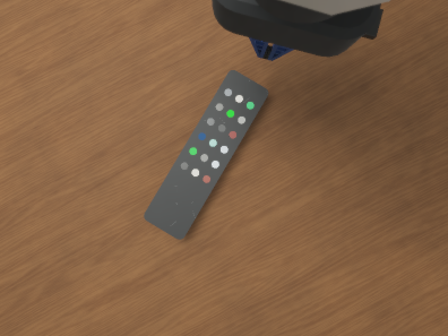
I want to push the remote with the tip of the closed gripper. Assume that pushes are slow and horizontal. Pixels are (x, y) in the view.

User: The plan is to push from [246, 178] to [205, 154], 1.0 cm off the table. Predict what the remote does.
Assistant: It slides along with almost no turn.
